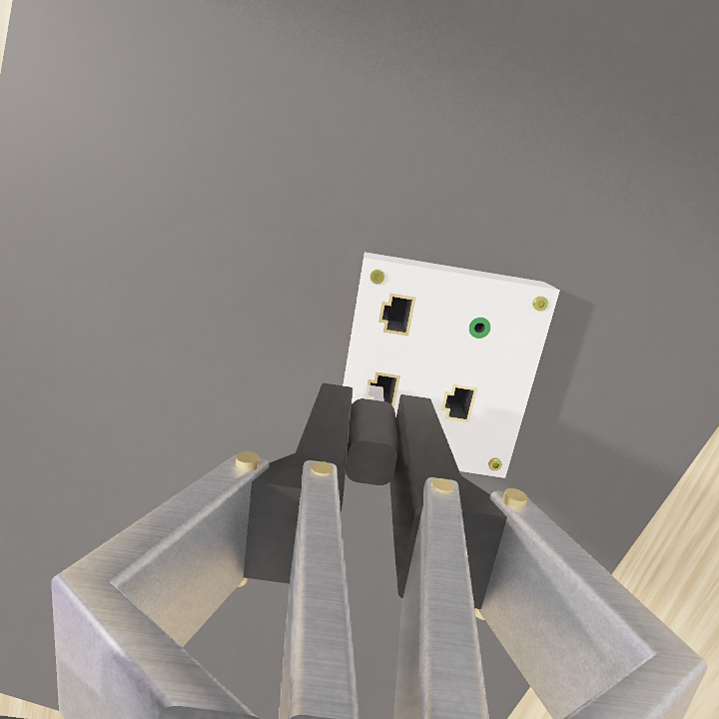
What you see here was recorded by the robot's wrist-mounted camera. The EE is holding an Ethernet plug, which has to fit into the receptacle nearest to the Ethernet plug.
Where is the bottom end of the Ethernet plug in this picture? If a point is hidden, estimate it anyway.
(371, 400)
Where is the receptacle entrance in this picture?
(384, 391)
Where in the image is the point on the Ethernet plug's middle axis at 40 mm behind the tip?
(371, 458)
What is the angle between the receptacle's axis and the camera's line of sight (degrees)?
22°
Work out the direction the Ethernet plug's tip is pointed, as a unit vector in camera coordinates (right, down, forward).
[0.02, -0.32, 0.95]
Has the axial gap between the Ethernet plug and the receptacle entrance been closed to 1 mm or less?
no
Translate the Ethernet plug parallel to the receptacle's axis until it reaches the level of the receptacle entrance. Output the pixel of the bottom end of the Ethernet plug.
(371, 391)
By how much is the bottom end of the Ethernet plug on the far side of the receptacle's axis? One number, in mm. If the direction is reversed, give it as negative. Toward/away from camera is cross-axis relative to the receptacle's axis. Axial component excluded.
0
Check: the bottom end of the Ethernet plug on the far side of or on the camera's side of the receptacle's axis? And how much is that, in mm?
0 mm
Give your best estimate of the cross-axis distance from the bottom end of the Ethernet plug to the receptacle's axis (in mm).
5 mm
